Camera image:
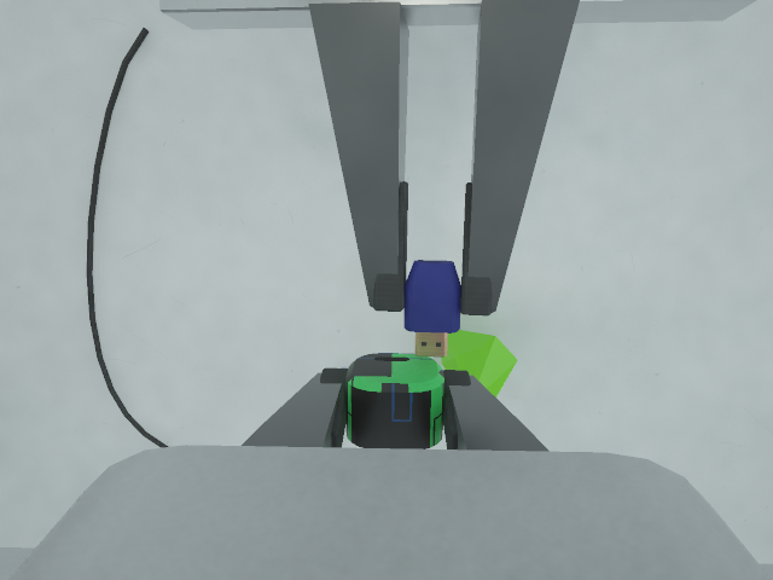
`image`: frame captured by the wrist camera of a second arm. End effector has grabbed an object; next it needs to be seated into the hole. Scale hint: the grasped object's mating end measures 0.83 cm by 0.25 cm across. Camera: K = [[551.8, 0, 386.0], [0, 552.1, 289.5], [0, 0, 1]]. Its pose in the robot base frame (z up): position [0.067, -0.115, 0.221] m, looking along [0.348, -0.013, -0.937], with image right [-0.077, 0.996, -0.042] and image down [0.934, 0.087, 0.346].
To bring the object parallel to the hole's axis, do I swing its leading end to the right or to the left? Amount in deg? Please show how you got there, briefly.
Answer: Leading end at [430, 355]
20 mm back along its center line: [433, 278]
If it were straight, that would be at [432, 279]
The difference has a component of 0.5 px to the right
At about 4.01 px/mm, that's 0.5 / 4.01 = 0.1 mm
Its back end leans asin(0.1 / 20) = 0° that way
So: 0°
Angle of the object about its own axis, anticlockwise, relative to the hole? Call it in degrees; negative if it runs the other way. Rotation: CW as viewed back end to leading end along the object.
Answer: -3
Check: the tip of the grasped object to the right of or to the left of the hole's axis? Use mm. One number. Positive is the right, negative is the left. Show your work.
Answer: Leading end at [430, 355], hole at [392, 358]
Gap along the axis ≈ 0.7 mm
Pushed straight in, it lands at [430, 357]
Its miss has a component of 38.5 px to the right
Scale that way ≈ 3.9 px/mm
Offset = 38.5 / 3.9 = 9.9 mm
So: 9.9
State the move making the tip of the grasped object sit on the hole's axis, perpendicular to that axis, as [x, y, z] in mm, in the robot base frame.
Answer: [0.5, -9.9, 1.5]
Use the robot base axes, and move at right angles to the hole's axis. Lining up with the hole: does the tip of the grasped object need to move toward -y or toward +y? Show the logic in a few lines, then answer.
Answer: Move to the right ≈ -9.9 mm, along [-0.08, 1.00, 0.01]
Move further from the camera ≈ -1.6 mm, along [0.14, 0.02, -0.99]
y: -9.9 × 1.0 + -1.6 × 0.02 = -9.9 mm
So: -y
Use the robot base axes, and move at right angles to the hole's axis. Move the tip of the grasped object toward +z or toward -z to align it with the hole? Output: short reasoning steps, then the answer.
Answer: Move to the right ≈ -9.9 mm, along [-0.08, 1.00, 0.01]
Move further from the camera ≈ -1.6 mm, along [0.14, 0.02, -0.99]
z: -9.9 × 0.01 + -1.6 × -0.99 = 1.5 mm
So: +z
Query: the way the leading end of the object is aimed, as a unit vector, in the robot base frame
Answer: [0.99, 0.07, 0.15]
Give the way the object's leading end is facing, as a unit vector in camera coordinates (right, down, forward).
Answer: [-0.02, 0.98, 0.20]
